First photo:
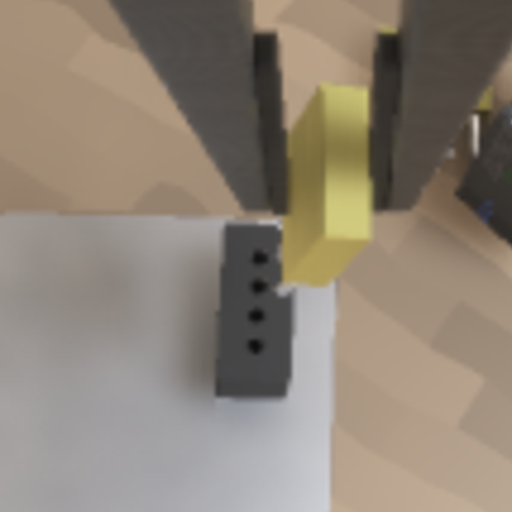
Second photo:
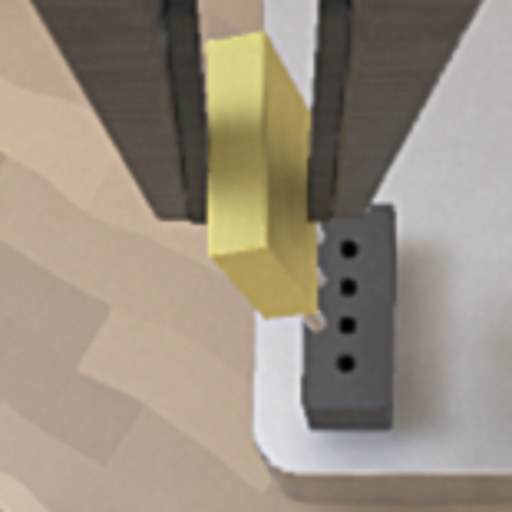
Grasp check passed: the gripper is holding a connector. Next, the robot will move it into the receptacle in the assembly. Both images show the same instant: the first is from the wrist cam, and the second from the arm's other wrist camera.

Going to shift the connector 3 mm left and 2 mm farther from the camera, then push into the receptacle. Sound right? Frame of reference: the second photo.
No. That move goes the wrong way. Swing the connector's upper end 11.4° right and 2.1° closer to the camera, pivoting on its bottom. Turn it 2.1° clockwise, as seen from its upper end. Move the connector 3 mm right and 2 mm farther from the camera. Then guide it straight in.
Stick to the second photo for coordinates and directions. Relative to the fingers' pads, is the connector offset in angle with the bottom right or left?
Right
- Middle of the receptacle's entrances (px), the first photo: (257,300)
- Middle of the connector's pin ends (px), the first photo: (282,240)
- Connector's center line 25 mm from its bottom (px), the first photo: (337,170)
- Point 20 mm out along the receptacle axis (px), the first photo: (264,255)
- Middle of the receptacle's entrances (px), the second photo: (347,305)
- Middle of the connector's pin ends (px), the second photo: (316,258)
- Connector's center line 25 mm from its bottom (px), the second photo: (248,159)
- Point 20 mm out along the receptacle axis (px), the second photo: (338,241)
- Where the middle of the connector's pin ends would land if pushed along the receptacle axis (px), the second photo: (328,322)
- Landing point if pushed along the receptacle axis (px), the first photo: (273,288)
